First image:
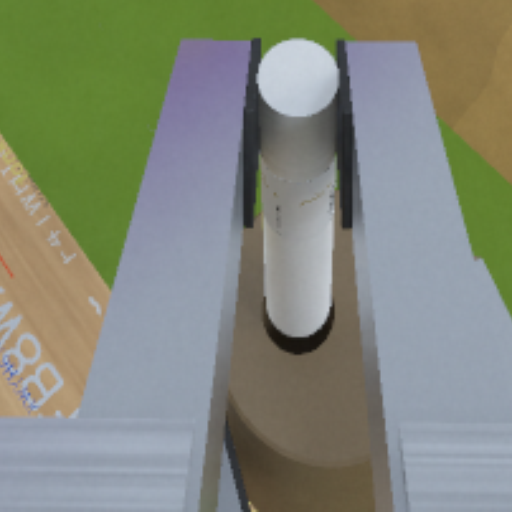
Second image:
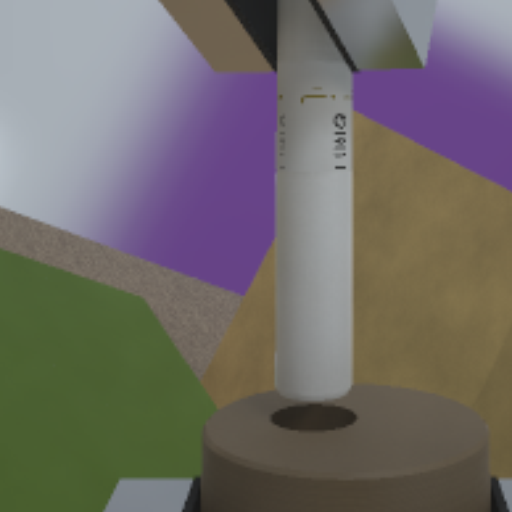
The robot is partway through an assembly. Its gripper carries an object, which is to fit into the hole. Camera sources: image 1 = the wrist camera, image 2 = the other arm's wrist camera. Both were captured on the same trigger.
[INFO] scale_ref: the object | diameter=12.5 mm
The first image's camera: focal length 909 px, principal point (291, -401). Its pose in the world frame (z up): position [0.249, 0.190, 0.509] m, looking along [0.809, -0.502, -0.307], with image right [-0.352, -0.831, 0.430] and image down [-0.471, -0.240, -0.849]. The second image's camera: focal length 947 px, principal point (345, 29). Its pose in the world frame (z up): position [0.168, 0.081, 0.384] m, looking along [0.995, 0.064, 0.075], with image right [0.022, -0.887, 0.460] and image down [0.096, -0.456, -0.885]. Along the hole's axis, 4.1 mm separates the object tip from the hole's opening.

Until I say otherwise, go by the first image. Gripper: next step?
It's lined up and straight, so push it straight in.
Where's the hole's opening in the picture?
(298, 310)
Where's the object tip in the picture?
(298, 300)
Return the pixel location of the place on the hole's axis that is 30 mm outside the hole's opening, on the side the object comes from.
(298, 231)
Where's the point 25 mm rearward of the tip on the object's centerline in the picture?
(298, 233)
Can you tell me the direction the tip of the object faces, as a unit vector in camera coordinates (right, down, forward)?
[0.00, 0.87, 0.50]
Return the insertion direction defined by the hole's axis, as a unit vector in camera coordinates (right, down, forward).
[0.00, 0.86, 0.50]
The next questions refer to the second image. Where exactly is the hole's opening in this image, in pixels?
(313, 417)
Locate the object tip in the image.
(313, 391)
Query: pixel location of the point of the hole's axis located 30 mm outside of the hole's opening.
(314, 229)
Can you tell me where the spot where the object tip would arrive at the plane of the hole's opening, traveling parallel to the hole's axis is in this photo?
(313, 417)
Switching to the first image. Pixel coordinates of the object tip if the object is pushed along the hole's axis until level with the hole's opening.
(298, 310)
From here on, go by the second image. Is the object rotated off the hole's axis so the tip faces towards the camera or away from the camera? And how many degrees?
0°
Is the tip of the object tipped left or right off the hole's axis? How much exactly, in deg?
0°
